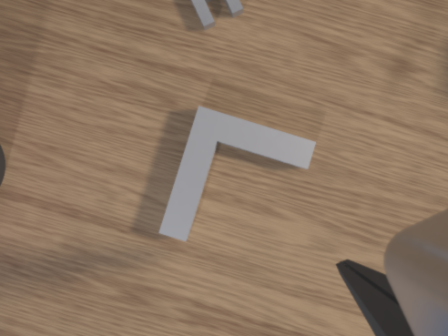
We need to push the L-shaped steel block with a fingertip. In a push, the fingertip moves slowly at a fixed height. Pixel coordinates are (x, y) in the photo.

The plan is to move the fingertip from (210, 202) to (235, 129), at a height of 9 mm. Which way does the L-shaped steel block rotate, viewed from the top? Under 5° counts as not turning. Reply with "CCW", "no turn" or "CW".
no turn
